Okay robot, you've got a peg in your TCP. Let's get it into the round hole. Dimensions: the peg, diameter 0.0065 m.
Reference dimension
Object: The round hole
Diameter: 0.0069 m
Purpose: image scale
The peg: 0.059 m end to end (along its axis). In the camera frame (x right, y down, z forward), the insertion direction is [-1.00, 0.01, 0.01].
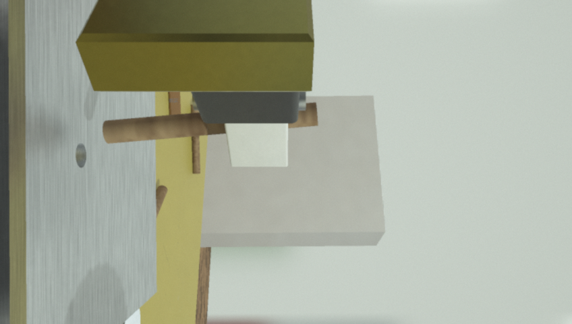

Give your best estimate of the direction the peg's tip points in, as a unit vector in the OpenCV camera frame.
[-1.00, 0.08, 0.03]

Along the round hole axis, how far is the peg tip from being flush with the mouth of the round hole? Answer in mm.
7.0 mm

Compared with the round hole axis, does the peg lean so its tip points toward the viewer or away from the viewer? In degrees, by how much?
1° away

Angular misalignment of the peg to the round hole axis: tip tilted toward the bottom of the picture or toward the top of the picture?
down

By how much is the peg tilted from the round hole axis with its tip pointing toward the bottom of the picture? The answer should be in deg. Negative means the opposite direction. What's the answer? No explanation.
+4

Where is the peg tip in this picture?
(107, 132)

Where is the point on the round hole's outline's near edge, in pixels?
(75, 155)

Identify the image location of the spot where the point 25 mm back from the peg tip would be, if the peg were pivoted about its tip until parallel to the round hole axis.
(196, 131)

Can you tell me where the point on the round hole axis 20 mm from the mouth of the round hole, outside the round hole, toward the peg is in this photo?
(152, 154)

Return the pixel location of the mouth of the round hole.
(81, 155)

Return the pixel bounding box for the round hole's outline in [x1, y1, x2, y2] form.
[75, 142, 86, 167]

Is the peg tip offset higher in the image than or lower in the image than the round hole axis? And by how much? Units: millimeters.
6.4 mm higher

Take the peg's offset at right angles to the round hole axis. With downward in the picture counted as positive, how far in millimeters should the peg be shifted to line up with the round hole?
+6.4 mm

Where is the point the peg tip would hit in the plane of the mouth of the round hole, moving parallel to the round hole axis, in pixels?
(82, 132)

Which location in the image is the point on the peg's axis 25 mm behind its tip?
(195, 124)

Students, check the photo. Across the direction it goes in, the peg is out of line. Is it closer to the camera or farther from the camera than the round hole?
Farther
